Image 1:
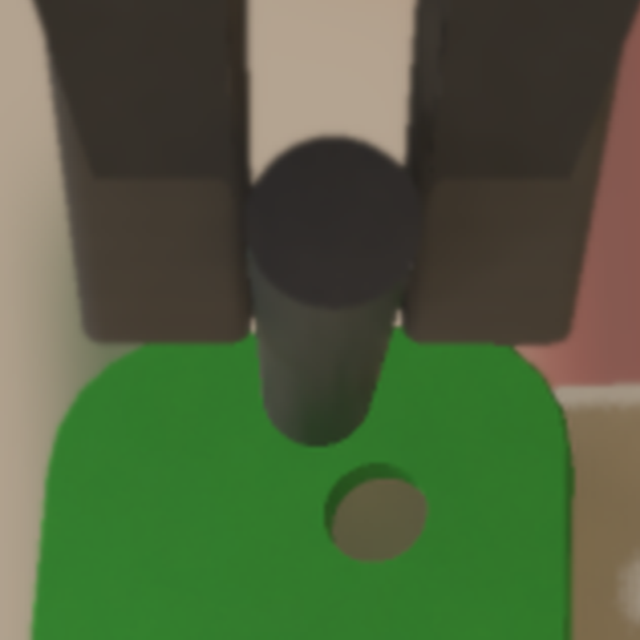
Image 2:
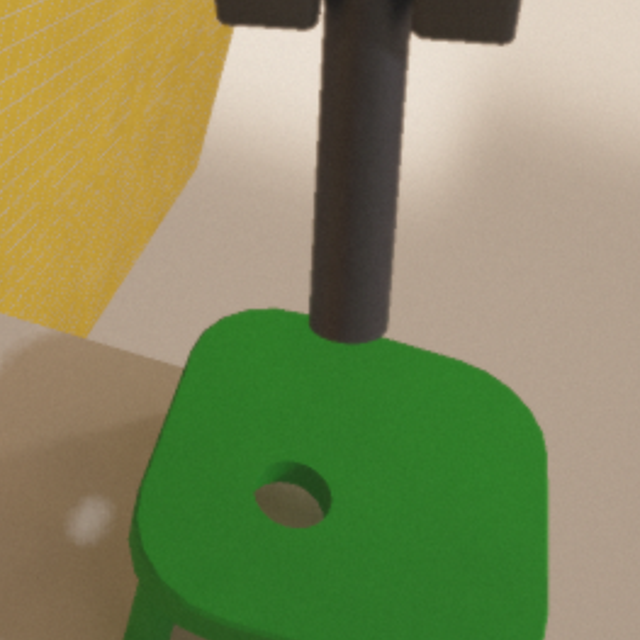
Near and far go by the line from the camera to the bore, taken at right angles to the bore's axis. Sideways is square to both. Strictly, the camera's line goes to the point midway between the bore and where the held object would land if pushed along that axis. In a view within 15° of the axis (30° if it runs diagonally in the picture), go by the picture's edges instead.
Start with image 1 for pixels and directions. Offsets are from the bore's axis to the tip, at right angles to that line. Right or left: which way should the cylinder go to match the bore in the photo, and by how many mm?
Left, 1 mm

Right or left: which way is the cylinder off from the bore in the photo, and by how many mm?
Right, 1 mm

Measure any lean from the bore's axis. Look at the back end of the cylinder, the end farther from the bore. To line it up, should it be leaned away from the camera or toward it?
Away

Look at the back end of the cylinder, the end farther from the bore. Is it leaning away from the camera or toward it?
Toward it

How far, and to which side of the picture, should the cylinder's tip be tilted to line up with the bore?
5° to the right
